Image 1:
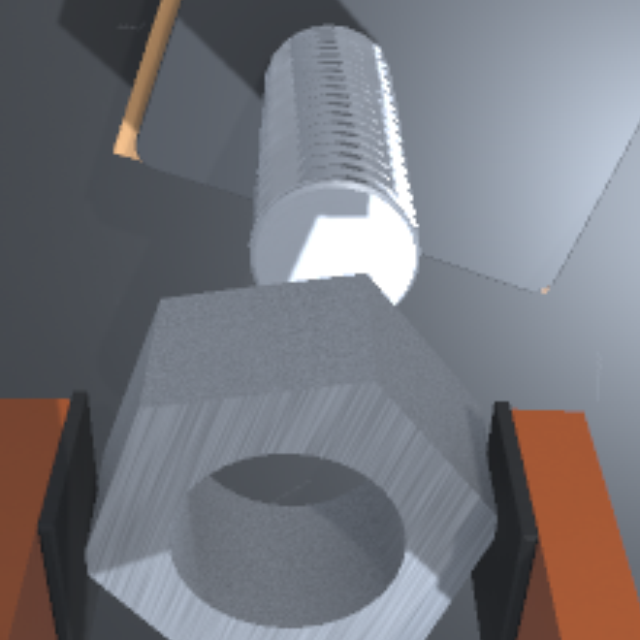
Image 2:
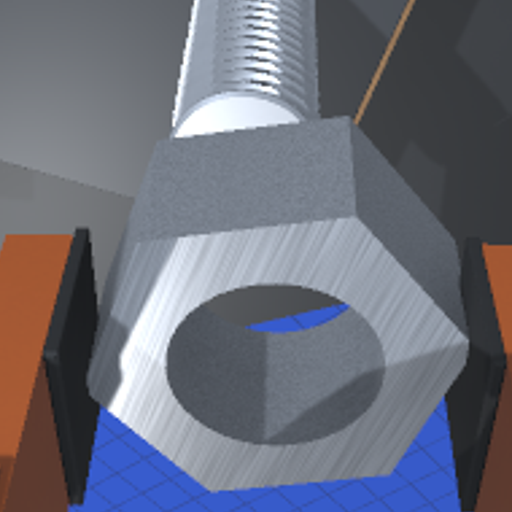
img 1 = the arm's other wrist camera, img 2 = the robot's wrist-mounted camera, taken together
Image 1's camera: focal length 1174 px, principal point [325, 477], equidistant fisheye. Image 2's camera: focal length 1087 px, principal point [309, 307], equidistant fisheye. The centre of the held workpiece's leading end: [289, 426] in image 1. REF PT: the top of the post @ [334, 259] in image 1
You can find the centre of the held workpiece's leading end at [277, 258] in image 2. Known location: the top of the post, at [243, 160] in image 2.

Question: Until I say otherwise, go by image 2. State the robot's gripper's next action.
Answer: Shift the held workpiece 5 mm left and 5 mm away from the camera. Then guide it straight on.
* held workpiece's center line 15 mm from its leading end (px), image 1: [288, 512]
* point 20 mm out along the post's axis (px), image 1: [337, 339]
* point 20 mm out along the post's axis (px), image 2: [237, 237]
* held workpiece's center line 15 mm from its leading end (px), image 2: [275, 338]
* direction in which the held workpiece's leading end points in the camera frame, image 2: [-0.01, -0.64, 0.77]
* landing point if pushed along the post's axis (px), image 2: [280, 132]
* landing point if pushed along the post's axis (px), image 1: [293, 290]
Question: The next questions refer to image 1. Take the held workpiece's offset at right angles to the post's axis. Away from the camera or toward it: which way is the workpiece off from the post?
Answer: away
